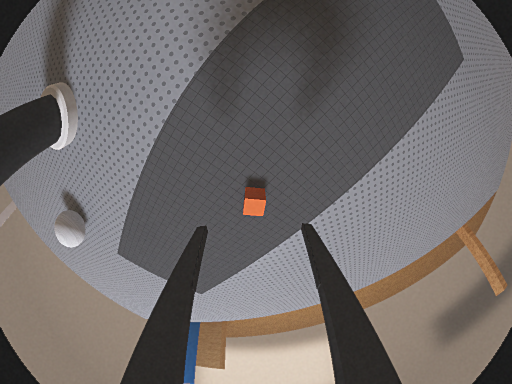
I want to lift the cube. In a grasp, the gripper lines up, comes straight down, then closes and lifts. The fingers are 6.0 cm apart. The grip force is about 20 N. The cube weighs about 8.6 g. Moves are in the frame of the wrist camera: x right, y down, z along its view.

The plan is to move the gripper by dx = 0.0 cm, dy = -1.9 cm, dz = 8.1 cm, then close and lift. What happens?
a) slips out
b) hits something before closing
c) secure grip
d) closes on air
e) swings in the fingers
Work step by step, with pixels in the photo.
Open fingertips: (227, 195) and (283, 194)
Their height above the table: 0.7 cm
Way in: clear.
The fingers overlap it by 1.5 cm from their tips.
Width at the pads: 2.1 cm
Once gripped, the pads press on it about 5° from head-on.
Weight: about 8.6 g
Center of mass: (254, 201), 0.5 cm horizontally from the middle of where it's gripped
The pads can hold that.
Answer: c

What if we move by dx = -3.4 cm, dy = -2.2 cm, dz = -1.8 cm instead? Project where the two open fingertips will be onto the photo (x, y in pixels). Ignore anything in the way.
(145, 194) and (247, 192)

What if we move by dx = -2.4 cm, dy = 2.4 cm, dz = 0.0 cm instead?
(176, 259) and (263, 262)

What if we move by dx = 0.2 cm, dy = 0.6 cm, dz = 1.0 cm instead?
(214, 233) and (300, 231)

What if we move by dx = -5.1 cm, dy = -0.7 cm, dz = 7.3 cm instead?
(180, 206) and (234, 206)

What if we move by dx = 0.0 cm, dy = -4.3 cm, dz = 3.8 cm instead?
(219, 169) and (290, 167)

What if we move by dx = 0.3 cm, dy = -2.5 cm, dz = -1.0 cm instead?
(206, 188) and (311, 185)

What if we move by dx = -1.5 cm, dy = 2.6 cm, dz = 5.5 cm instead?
(208, 242) and (270, 242)

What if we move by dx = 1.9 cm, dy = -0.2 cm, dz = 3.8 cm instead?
(241, 217) and (311, 214)
